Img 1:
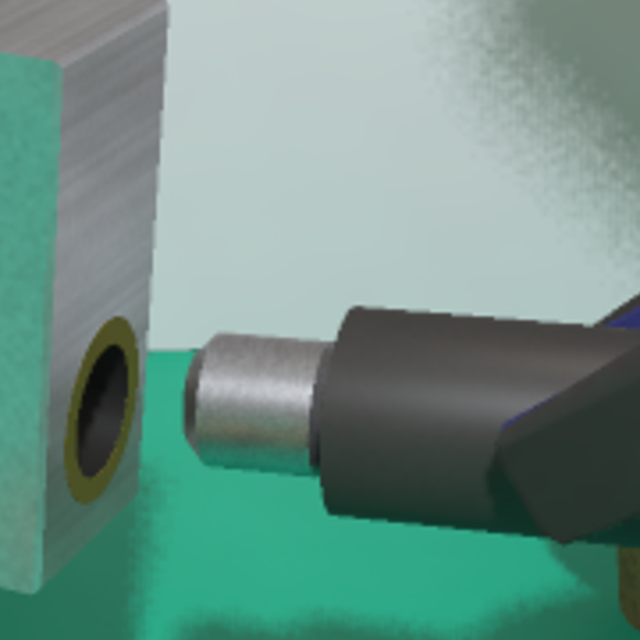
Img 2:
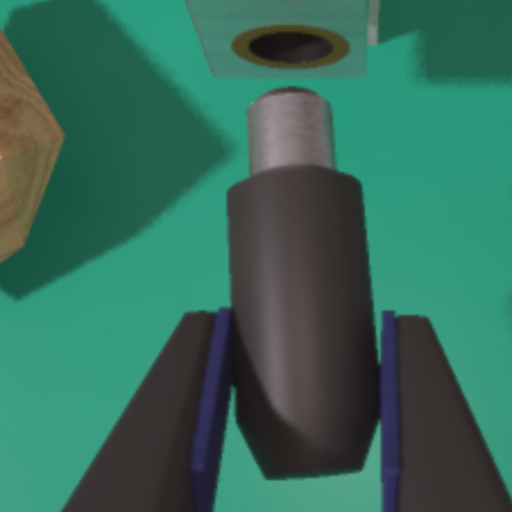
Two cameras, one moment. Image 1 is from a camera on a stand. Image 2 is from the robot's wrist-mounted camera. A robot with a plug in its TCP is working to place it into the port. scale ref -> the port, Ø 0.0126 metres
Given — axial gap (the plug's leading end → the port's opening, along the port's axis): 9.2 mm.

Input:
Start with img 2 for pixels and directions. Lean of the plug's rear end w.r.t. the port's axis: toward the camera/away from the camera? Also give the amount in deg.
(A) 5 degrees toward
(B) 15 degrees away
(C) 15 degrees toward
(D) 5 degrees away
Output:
A

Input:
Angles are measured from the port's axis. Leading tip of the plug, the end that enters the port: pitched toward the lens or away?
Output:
Away

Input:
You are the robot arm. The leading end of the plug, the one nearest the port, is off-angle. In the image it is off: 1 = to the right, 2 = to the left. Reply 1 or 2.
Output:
2

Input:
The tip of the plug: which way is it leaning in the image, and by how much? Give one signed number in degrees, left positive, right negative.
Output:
4°

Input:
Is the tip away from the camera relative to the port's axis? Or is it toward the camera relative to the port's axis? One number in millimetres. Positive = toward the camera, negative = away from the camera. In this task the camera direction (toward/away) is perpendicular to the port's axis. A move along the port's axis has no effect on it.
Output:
3.2

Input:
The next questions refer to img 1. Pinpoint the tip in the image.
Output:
[195, 397]

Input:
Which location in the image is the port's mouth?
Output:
[102, 411]

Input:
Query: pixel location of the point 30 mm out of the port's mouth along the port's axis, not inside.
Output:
[408, 476]

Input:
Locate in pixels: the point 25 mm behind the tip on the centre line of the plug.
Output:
[465, 423]

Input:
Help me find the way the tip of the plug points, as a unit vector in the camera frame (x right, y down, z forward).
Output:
[-0.95, -0.15, 0.29]

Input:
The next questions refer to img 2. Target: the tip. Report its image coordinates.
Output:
[288, 99]

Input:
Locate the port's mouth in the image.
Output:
[290, 47]

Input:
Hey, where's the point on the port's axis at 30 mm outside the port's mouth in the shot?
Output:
[287, 248]

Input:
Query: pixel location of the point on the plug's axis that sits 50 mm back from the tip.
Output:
[313, 468]

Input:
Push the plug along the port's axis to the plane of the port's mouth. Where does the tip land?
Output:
[289, 39]

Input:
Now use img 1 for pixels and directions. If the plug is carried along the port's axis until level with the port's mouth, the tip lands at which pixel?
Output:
[103, 379]
